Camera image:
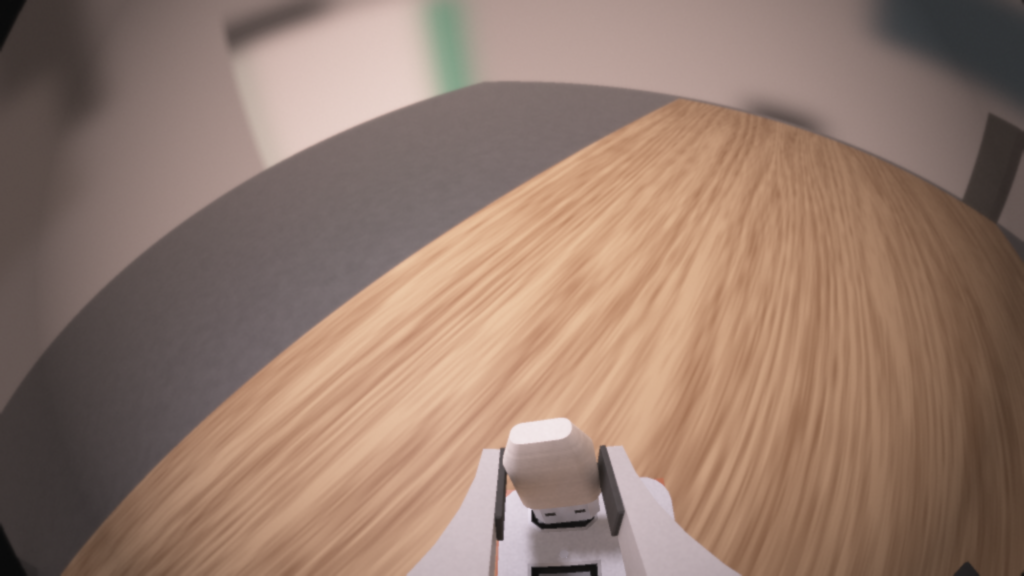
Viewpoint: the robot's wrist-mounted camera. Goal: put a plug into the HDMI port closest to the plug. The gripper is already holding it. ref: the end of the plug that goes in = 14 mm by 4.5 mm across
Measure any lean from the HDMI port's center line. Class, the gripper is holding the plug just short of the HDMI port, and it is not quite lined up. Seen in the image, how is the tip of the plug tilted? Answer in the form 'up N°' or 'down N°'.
down 17°
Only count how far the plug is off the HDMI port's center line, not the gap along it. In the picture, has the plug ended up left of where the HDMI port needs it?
No
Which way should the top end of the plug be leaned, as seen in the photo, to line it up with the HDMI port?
Right
